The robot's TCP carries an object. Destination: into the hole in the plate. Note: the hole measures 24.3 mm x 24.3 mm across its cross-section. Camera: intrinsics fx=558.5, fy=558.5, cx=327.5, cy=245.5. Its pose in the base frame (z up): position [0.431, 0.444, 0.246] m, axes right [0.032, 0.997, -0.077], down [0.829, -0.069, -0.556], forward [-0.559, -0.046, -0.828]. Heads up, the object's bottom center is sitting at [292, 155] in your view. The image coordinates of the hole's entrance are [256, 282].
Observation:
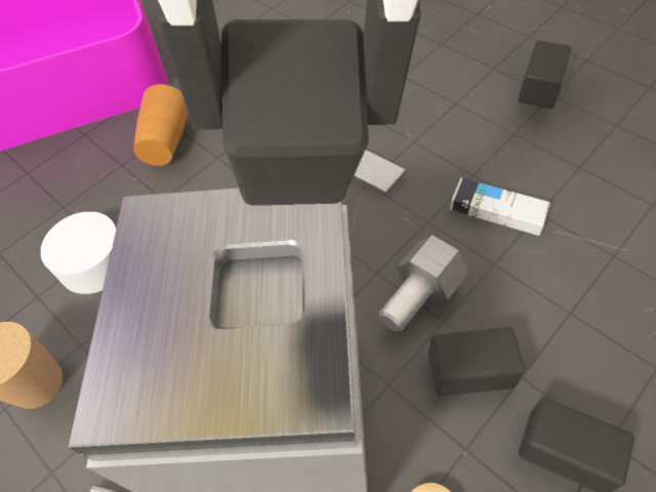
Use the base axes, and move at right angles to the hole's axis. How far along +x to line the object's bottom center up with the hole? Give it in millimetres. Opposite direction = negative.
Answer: 6.4
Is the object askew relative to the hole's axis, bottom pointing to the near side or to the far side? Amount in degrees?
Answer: 27° to the far side
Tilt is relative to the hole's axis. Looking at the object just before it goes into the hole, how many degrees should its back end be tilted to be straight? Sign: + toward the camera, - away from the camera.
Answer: -27°
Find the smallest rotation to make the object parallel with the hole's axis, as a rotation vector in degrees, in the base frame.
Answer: [8, -26, 0]
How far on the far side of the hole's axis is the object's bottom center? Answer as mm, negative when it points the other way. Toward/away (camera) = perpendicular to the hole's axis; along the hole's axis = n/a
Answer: 2.7
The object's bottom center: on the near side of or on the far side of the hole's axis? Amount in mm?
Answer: 2.7 mm to the far side
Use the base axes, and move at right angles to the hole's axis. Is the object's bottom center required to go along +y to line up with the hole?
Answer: No
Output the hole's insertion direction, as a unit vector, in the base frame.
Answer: [0.00, 0.00, -1.00]
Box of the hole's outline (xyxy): [207, 241, 302, 327]
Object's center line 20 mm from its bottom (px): [293, 121]
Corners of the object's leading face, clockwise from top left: [245, 112], [336, 111], [339, 199], [247, 201]
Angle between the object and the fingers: 17°
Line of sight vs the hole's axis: 32°
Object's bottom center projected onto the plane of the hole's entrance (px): [311, 258]
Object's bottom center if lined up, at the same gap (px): [220, 184]
